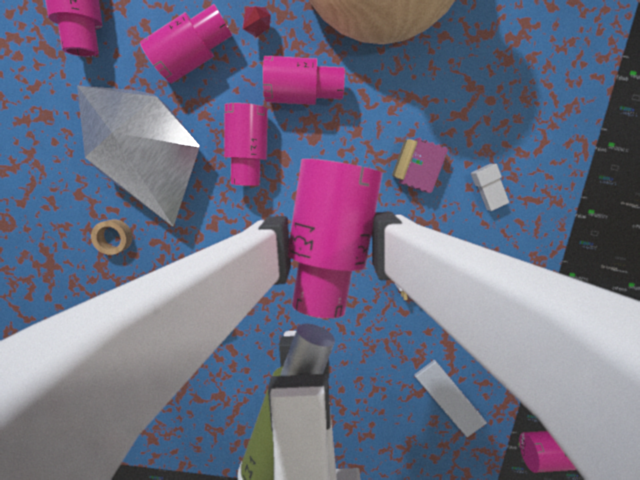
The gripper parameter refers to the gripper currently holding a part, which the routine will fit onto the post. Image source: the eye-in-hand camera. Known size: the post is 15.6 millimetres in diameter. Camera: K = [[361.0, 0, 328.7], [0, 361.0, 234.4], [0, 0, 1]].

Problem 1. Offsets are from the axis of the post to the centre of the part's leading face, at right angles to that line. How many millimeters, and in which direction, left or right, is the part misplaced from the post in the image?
2.6 mm, left

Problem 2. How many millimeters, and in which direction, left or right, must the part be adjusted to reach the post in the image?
2.6 mm, right

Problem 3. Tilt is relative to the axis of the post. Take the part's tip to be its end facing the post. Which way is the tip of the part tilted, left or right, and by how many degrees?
Right, 10 degrees

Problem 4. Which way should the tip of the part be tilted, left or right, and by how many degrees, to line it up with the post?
Left, 10 degrees

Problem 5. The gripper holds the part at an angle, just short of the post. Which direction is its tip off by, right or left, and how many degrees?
Right, 10 degrees

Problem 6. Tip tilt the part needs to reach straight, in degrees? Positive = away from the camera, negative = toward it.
+5°

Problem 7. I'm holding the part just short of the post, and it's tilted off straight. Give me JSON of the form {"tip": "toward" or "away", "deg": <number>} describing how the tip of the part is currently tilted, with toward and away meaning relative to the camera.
{"tip": "toward", "deg": 5}
